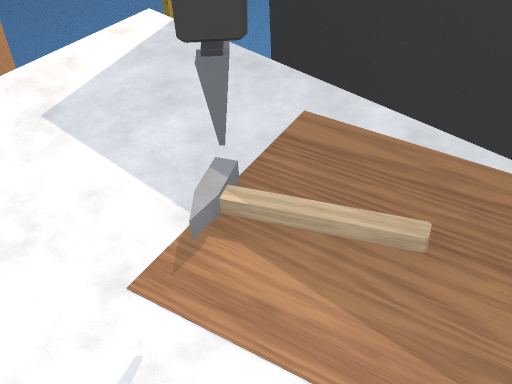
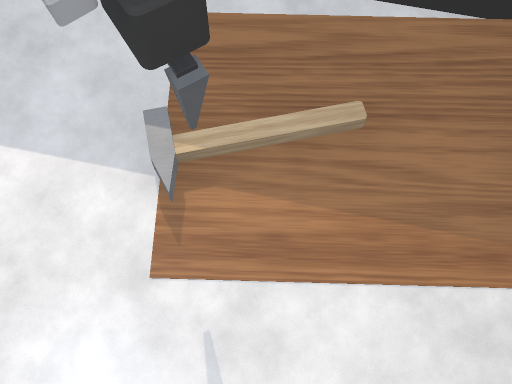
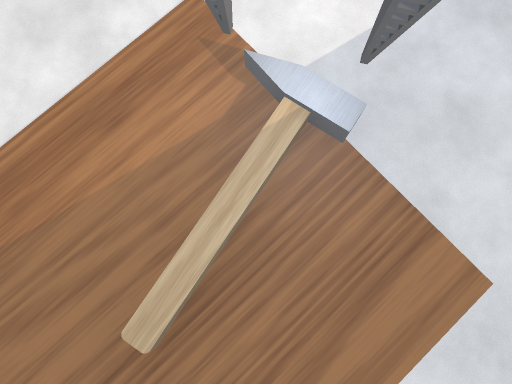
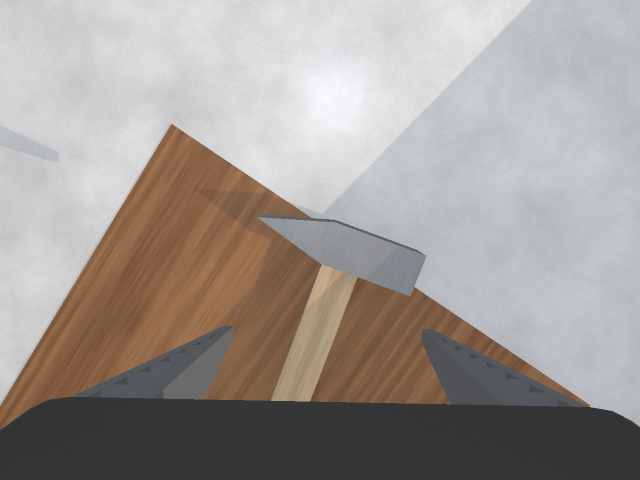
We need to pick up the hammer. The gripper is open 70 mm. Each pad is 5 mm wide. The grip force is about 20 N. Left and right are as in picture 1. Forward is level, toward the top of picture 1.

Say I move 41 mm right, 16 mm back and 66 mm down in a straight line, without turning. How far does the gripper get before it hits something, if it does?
All the way
